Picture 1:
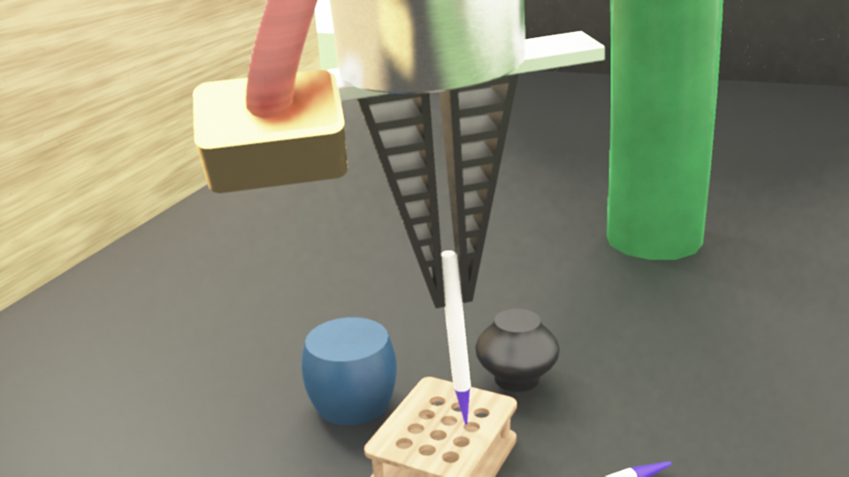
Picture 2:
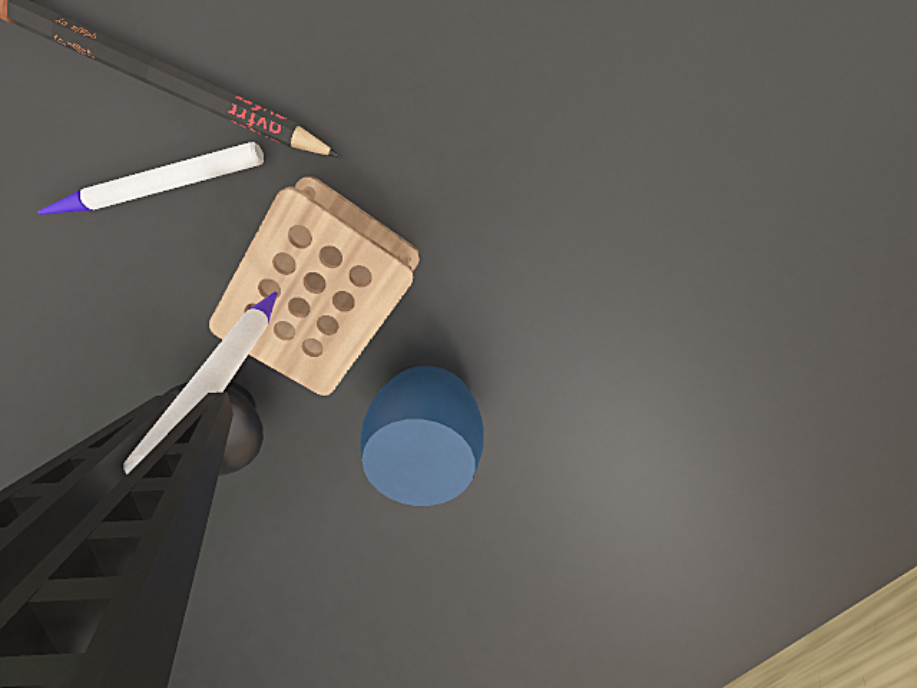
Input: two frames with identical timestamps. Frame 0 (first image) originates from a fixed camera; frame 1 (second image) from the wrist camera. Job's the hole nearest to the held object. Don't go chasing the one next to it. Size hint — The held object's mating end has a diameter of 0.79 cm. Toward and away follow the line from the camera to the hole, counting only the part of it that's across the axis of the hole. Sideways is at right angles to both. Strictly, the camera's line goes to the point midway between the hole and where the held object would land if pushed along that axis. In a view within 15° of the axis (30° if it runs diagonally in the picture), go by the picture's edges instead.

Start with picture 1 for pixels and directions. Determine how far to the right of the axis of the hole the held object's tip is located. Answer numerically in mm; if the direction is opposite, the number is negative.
-3

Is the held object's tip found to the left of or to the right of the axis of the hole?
left

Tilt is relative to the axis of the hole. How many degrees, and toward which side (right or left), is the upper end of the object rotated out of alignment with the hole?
3.9° to the left

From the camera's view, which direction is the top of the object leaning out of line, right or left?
Left

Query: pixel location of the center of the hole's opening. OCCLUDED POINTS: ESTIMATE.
(471, 426)

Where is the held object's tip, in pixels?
(466, 423)

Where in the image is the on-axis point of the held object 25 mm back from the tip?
(461, 381)

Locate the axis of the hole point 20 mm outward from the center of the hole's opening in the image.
(471, 393)

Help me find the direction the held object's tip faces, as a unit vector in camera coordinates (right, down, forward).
[0.11, 0.90, 0.43]

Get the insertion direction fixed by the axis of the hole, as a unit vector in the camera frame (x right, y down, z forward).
[0.04, 0.90, 0.43]

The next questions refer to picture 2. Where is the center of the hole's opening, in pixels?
(269, 289)

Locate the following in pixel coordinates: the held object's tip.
(275, 293)

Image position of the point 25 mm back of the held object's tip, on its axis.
(252, 323)

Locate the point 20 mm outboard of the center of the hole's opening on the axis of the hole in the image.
(247, 311)

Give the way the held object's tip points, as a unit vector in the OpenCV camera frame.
[-0.03, -0.48, 0.88]

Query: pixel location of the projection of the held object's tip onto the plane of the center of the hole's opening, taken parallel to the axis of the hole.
(276, 291)

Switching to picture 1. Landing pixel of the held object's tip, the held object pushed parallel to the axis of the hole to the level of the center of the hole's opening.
(466, 426)

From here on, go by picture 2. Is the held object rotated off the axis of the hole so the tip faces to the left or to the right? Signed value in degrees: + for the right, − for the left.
-3.0

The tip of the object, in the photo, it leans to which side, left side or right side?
left
